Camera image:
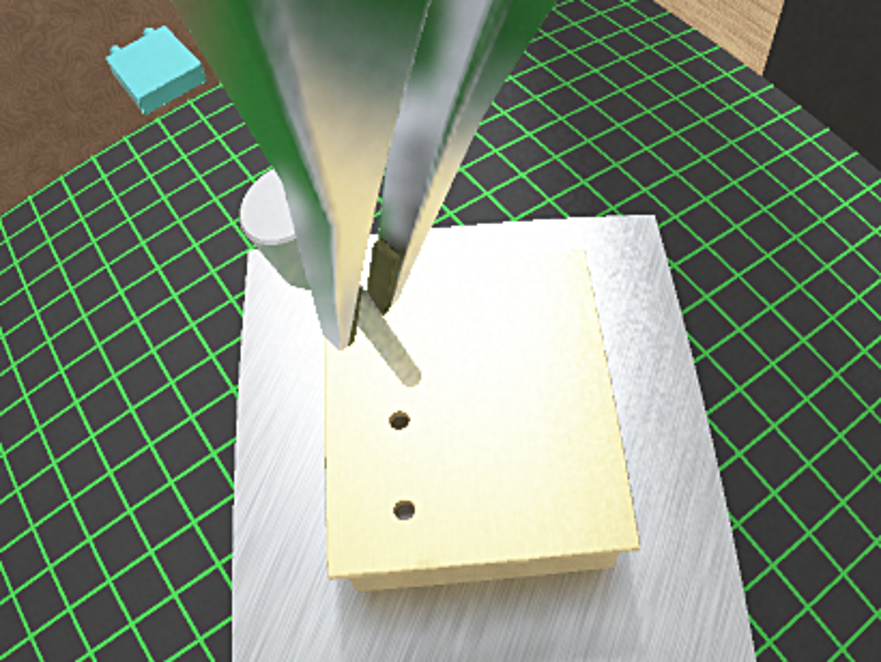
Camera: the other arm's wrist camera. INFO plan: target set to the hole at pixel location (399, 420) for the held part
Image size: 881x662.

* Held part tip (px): (411, 376)
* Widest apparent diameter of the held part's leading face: 23 px
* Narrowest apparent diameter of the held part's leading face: 20 px
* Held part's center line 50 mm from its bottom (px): (327, 261)
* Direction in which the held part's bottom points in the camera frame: [0.19, 0.28, 0.94]
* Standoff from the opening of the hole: 34.1 mm
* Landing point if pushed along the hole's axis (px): (424, 443)
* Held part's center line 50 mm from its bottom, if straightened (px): (382, 227)
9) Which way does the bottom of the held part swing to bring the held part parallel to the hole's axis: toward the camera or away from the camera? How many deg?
Toward, 4 degrees
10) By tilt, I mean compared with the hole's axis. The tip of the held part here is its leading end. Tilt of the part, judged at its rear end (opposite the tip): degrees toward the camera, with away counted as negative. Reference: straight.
4°
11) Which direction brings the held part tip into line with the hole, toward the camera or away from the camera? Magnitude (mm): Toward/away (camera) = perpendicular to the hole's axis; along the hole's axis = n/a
Away, 8.1 mm
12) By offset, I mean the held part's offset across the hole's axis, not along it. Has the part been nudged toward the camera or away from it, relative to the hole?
Toward it
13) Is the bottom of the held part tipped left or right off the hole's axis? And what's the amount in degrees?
Right, 12 degrees
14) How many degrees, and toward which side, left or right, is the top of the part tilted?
12 degrees, left
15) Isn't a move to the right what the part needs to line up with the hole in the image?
No
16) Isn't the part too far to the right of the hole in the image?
Yes
